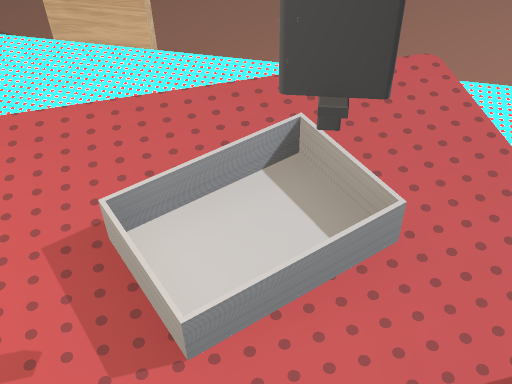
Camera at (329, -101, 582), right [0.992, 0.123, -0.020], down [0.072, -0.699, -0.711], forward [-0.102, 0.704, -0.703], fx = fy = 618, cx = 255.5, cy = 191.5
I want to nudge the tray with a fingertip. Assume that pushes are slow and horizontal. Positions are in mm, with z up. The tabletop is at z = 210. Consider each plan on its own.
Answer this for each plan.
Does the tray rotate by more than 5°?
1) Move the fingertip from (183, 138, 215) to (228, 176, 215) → No.
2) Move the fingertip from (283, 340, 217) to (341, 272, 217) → Yes.
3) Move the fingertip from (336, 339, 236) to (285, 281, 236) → Yes.
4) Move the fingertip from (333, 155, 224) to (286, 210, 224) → No.
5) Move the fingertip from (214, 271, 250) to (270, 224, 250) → No.
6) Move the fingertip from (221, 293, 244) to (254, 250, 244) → No.
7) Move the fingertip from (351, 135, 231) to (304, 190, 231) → No.
